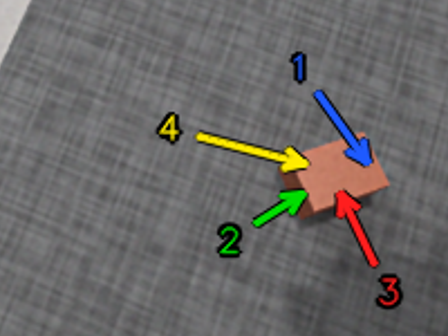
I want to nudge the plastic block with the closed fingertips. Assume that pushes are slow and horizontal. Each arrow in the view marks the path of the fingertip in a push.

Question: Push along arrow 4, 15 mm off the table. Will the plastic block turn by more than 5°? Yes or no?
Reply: No
